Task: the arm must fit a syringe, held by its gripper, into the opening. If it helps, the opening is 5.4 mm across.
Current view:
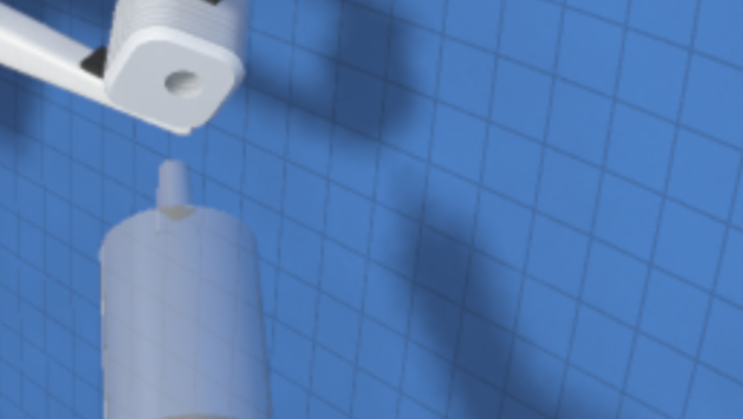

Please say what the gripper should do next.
Tilt the syringe's rear end 8.2 degrees left, pivoting on its tip. Move the syringe 2.1 mm closer to the camera. Then push it straight in.
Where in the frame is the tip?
(173, 169)
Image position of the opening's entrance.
(184, 84)
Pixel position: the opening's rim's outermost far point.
(182, 97)
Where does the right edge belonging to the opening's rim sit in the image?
(204, 86)
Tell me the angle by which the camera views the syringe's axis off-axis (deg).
52.4
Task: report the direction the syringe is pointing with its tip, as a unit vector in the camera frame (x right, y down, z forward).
[-0.04, -0.89, 0.46]
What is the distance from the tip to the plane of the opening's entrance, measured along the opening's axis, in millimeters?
13.6
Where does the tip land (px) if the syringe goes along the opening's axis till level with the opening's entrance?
(182, 94)
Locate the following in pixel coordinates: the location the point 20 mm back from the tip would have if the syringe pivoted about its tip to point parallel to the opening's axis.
(159, 291)
